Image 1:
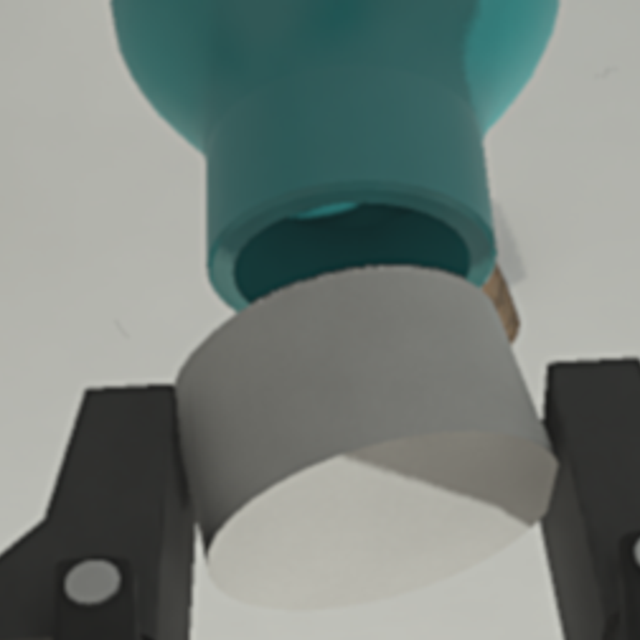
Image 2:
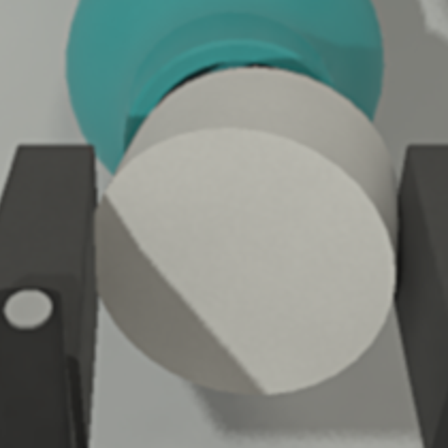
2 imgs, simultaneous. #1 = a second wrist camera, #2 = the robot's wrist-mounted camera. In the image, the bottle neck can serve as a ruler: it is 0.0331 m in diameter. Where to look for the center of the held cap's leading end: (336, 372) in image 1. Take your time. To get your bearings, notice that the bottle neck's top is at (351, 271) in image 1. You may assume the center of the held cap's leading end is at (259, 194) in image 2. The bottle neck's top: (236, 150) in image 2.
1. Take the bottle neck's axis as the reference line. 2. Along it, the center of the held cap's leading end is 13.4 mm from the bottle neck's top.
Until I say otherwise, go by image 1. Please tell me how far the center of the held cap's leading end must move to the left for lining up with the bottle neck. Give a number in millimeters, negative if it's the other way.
-2.3
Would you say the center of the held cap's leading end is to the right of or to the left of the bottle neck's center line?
Left
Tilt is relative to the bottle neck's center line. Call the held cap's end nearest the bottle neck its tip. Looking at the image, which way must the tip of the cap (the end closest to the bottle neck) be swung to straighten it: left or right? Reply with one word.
right
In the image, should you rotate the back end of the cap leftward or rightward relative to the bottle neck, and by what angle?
Leftward, 12°
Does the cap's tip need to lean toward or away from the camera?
It needs to lean toward the camera.
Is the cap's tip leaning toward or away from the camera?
It's leaning away from the camera.
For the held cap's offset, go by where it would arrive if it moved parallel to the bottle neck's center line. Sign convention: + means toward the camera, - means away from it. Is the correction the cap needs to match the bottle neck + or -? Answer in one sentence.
The correction is -.
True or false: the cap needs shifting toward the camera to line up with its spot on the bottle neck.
False
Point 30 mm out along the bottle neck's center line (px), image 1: (367, 518)
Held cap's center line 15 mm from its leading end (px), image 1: (373, 492)
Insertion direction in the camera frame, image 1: [-0.03, -0.89, 0.46]
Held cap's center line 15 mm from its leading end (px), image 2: (243, 250)
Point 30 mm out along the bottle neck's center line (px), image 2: (250, 240)
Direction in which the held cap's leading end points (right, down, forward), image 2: [0.21, -0.42, 0.88]
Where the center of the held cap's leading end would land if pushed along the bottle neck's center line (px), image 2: (252, 157)
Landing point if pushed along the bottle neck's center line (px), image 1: (330, 267)
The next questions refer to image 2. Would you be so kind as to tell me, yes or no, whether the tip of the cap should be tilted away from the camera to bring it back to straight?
Yes
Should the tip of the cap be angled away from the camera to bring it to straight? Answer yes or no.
yes
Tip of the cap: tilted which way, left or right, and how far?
12° to the right
